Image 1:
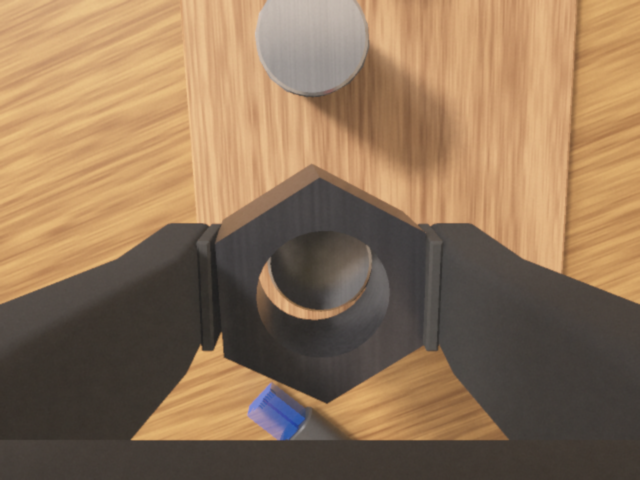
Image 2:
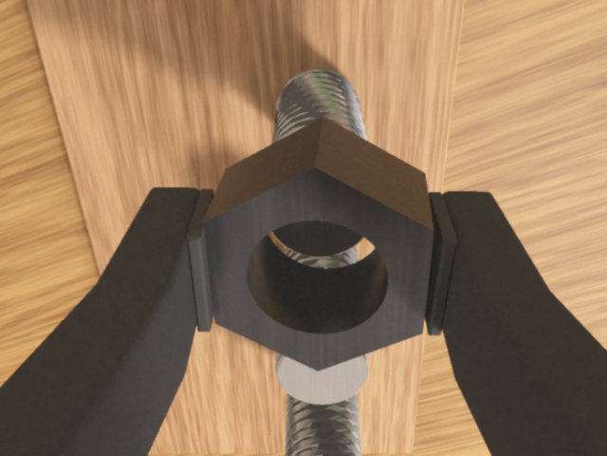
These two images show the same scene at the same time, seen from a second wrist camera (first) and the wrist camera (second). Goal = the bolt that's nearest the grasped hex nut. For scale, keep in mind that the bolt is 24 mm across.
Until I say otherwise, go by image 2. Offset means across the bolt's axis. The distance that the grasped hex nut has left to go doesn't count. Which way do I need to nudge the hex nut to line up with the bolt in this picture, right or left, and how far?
Left, 1 mm
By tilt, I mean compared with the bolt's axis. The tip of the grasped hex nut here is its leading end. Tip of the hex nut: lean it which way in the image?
Left
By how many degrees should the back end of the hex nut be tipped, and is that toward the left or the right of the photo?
4.7°, toward the right.
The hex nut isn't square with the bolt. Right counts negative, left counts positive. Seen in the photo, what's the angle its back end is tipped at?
4.7°
